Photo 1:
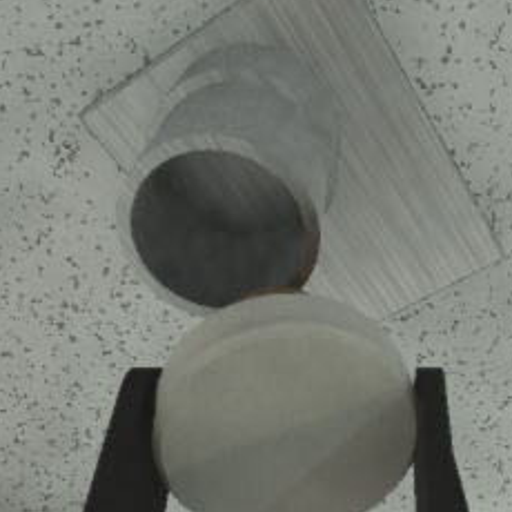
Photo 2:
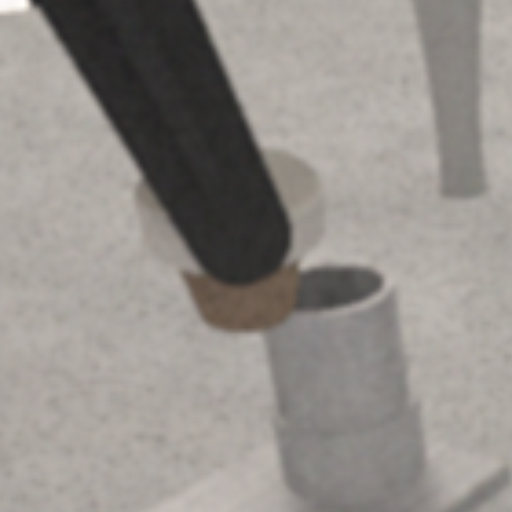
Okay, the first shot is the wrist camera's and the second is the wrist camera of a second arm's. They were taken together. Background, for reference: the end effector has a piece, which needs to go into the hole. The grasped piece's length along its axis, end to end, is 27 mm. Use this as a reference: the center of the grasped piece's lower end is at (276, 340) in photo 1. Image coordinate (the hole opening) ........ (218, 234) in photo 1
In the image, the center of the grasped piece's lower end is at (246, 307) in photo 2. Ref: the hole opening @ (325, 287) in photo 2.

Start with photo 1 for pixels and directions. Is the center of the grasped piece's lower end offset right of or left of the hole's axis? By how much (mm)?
Right, 12.6 mm
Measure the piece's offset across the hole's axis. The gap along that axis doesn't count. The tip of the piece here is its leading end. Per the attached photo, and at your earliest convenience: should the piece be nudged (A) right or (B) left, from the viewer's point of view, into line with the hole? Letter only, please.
B
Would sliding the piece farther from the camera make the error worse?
Yes
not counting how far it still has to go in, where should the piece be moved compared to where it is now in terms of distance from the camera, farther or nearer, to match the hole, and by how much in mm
nearer, 14.8 mm
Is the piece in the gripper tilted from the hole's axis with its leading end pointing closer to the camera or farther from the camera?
Farther
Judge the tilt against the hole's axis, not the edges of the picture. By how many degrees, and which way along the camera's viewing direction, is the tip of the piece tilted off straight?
5° away from the camera
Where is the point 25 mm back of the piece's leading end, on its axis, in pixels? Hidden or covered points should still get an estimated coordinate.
(290, 436)
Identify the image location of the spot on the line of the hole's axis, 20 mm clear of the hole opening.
(194, 303)
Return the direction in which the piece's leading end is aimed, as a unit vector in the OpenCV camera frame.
[-0.17, -0.53, 0.83]
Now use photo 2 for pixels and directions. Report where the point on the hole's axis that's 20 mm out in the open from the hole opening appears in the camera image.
(309, 195)
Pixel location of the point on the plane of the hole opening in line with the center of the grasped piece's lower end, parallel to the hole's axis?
(248, 316)
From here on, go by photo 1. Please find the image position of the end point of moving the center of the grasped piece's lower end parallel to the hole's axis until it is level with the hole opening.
(278, 334)
